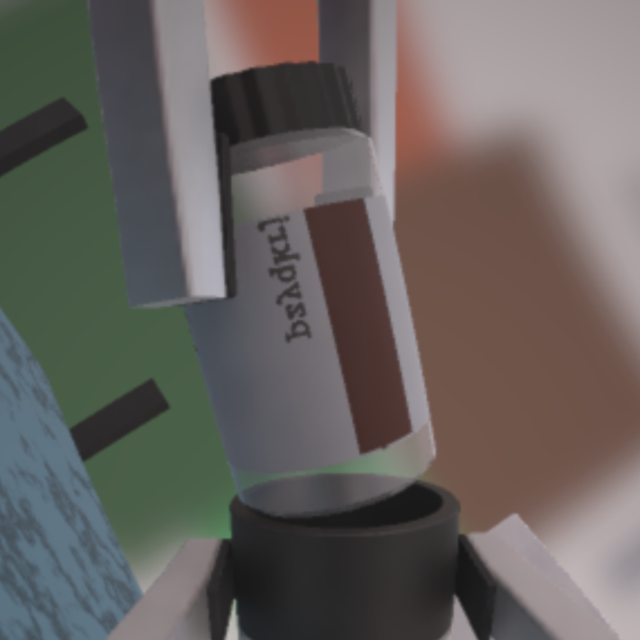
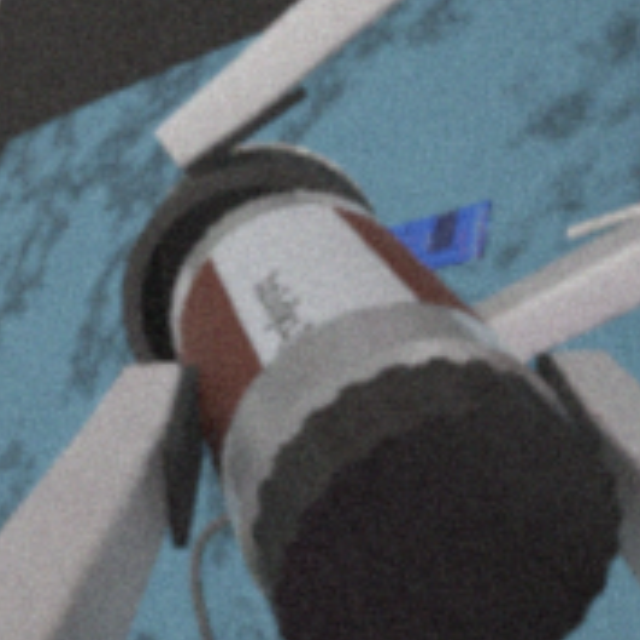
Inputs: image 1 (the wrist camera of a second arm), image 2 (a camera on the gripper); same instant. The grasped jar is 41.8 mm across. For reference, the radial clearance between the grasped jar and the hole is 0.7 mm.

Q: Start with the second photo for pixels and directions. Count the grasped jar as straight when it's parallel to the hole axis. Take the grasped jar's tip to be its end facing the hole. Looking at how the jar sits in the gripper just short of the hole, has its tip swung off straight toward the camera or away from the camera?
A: Its tip has swung 5° toward the camera.
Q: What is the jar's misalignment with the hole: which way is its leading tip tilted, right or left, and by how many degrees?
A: Left, 13 degrees
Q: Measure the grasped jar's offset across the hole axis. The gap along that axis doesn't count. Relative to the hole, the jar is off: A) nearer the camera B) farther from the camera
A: A
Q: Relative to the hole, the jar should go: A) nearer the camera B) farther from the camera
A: B
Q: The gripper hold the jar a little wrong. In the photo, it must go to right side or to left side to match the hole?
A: Left side
